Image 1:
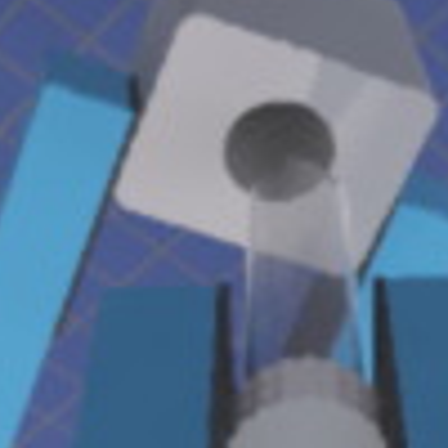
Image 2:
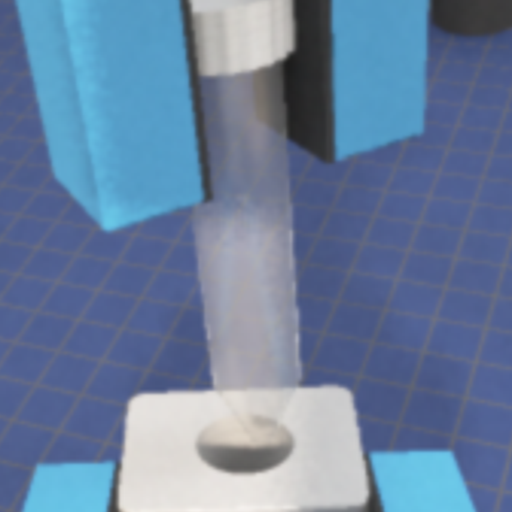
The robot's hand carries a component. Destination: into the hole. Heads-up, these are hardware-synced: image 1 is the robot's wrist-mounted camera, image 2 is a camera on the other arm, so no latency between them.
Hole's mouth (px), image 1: [279, 151]
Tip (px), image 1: [296, 167]
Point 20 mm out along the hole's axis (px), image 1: [288, 218]
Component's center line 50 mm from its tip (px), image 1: [303, 360]
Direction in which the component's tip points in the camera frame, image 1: [0.05, -0.53, 0.85]
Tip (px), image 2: [262, 438]
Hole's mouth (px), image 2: [244, 443]
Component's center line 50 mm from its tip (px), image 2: [234, 145]
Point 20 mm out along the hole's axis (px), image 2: [241, 341]
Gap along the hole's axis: 1.5 mm
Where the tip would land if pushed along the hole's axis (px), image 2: [262, 445]
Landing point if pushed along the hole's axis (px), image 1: [295, 162]
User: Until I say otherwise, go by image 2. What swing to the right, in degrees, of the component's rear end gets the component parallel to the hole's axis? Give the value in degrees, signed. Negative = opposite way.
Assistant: 3
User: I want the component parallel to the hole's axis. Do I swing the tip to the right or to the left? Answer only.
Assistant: Left
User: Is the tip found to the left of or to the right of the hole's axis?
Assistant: Right
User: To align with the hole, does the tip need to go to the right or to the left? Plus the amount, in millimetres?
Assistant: Left, 2.9 mm
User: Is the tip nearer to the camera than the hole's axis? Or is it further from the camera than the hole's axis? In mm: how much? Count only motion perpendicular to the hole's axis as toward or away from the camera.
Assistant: Nearer, 0.7 mm
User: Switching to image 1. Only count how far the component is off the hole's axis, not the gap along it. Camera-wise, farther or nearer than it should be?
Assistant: Farther
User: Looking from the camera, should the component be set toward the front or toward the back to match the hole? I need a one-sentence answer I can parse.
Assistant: It should be set toward the front.
